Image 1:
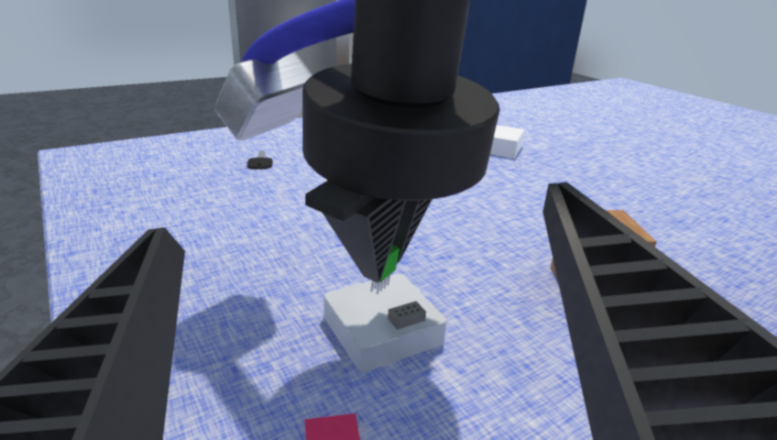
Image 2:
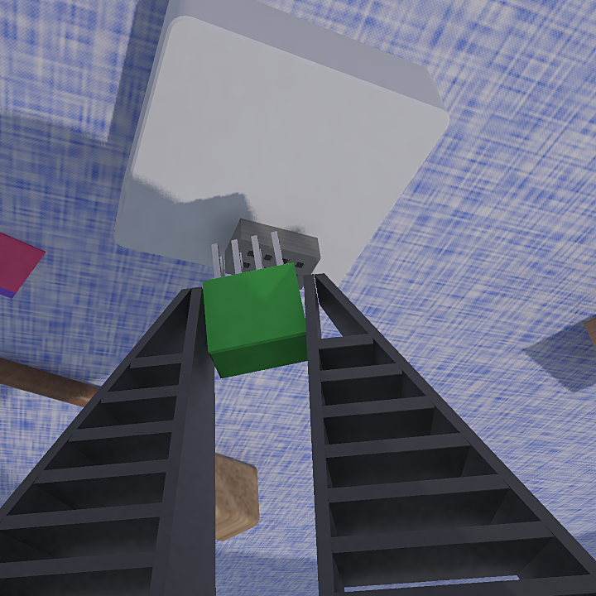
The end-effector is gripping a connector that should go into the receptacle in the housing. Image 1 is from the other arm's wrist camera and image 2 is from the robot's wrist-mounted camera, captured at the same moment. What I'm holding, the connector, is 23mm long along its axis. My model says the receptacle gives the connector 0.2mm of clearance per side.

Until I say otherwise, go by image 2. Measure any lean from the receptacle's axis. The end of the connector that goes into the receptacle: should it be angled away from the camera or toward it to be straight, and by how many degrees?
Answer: Away from the camera, 3°
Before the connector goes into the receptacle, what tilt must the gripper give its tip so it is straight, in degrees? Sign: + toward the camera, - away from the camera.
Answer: -3°
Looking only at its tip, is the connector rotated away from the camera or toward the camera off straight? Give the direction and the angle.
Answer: Toward the camera, 3°
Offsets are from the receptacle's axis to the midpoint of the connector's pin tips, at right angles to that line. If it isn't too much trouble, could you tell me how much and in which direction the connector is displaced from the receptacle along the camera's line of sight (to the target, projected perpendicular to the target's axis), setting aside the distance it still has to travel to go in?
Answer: 15.0 mm toward the camera
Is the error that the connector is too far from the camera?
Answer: No
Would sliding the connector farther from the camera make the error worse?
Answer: No
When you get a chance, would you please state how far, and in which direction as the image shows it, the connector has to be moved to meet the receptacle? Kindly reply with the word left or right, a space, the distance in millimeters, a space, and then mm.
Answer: right 4.7 mm
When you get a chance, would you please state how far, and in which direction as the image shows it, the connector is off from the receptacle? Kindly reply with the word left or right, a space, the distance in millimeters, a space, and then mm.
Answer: left 4.7 mm
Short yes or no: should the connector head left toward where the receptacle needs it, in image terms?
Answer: No
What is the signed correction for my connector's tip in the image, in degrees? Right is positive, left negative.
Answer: 4°
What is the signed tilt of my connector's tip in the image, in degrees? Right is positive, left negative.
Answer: -4°
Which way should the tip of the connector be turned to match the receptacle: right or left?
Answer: Right
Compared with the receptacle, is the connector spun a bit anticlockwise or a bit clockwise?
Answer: anticlockwise
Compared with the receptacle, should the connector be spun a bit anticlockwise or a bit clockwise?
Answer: clockwise
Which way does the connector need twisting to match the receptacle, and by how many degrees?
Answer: Clockwise, 31°
